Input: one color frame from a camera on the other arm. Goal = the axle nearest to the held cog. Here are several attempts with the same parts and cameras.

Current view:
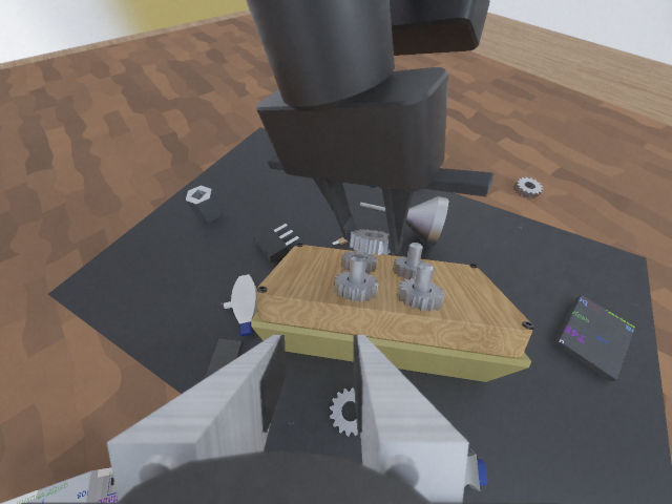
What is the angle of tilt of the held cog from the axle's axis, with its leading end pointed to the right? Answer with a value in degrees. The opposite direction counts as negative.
-0.5
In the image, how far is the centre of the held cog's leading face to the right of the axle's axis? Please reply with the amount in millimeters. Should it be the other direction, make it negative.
8.0
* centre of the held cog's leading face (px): (371, 247)
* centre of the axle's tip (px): (359, 256)

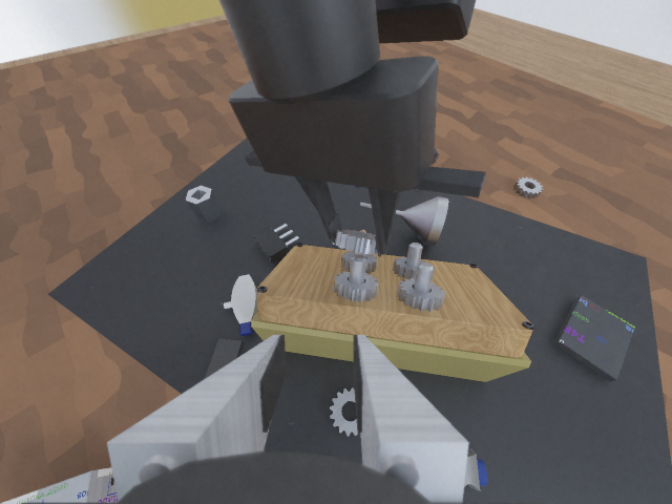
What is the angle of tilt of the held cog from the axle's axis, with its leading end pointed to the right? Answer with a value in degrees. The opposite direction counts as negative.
-3.9
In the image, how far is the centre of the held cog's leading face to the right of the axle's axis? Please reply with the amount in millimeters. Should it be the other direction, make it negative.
-1.3
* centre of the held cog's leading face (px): (358, 247)
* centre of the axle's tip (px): (359, 256)

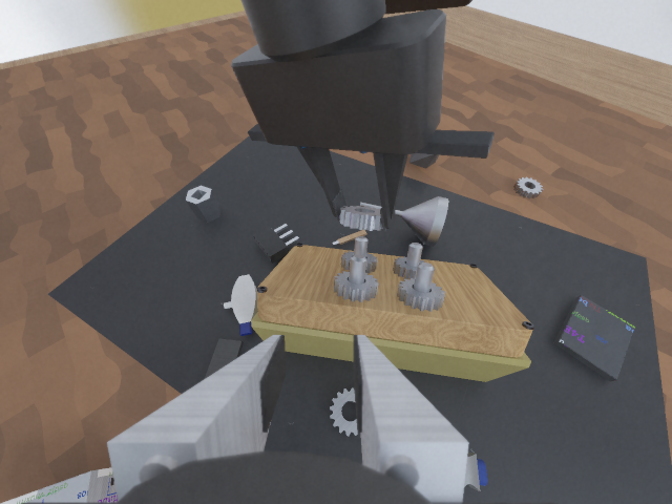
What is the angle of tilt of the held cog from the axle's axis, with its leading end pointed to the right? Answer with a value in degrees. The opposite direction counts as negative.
0.0
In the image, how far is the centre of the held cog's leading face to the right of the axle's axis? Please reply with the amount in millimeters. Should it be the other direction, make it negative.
0.0
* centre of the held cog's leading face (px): (363, 224)
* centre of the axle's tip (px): (359, 256)

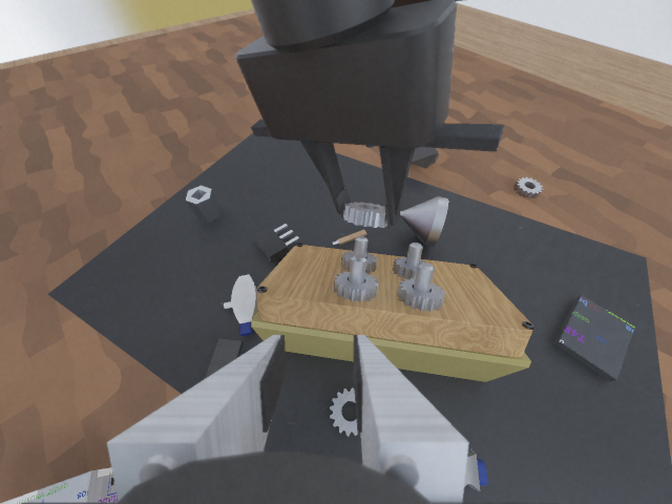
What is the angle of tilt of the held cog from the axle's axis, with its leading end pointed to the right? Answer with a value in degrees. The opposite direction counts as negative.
-1.5
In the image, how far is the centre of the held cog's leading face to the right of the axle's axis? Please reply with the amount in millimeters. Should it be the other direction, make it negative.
2.4
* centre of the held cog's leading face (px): (367, 220)
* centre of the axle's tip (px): (359, 256)

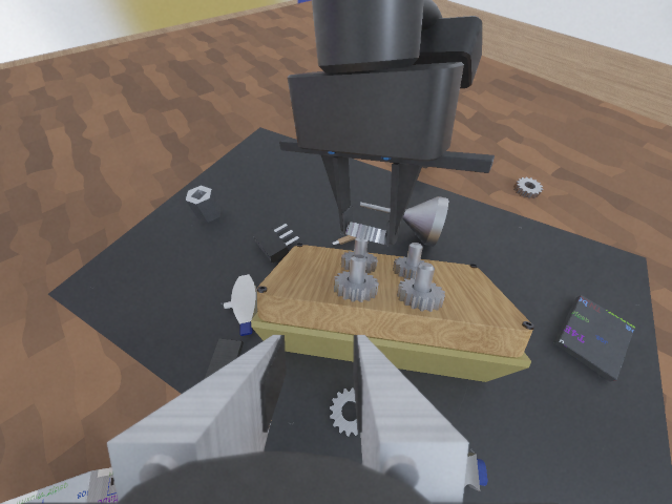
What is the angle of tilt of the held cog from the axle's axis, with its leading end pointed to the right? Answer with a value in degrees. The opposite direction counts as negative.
-7.7
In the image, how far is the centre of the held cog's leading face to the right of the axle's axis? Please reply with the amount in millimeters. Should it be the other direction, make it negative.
4.2
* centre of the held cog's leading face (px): (367, 239)
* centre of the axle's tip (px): (359, 256)

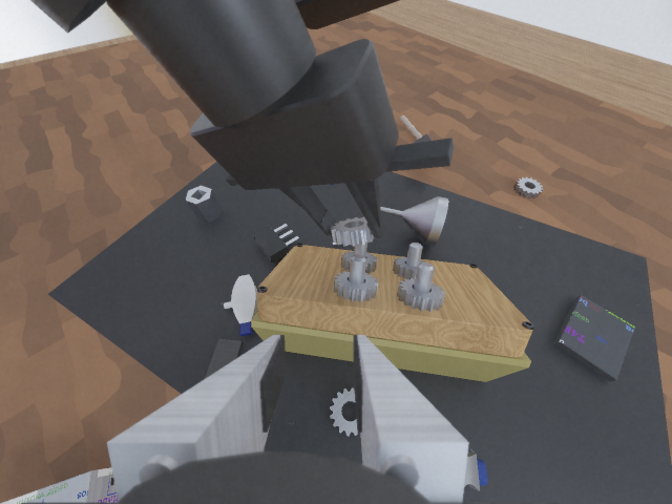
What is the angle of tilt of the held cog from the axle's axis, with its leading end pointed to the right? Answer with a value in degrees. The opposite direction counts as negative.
13.4
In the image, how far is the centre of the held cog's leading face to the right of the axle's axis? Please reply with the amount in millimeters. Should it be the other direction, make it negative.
-3.7
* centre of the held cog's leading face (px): (355, 237)
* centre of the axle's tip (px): (359, 256)

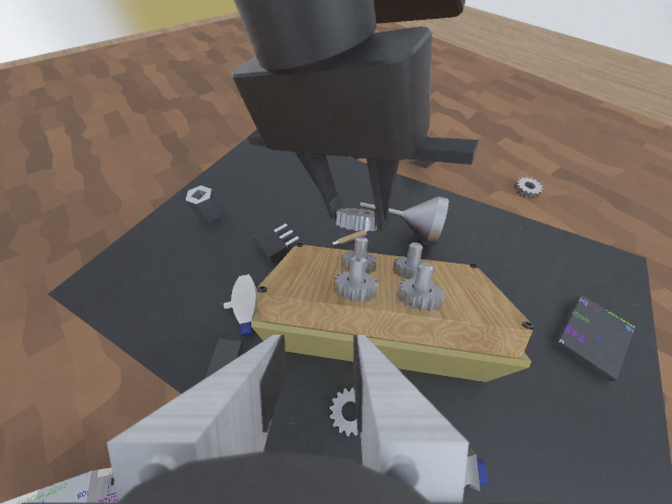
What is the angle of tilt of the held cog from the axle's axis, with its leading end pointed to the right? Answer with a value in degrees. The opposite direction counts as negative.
0.4
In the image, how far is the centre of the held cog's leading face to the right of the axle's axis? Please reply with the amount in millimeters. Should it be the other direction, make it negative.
-2.8
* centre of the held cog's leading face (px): (358, 225)
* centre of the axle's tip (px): (359, 256)

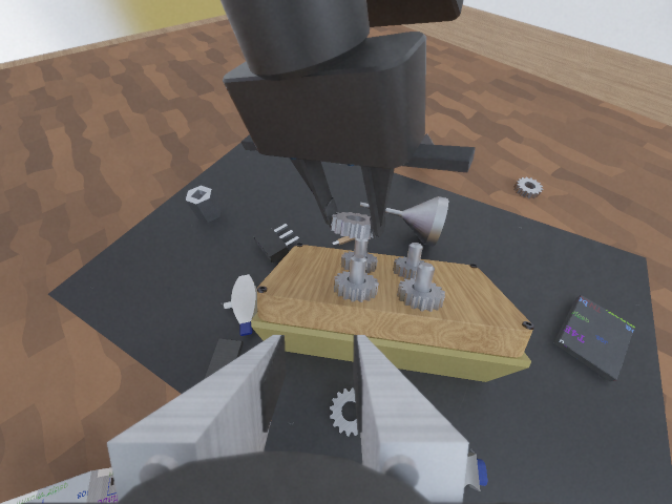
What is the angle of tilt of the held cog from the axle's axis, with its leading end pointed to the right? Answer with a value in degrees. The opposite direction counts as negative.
-2.7
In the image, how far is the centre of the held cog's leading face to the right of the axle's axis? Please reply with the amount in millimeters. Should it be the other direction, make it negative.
-5.5
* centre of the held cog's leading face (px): (354, 231)
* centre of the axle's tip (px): (359, 256)
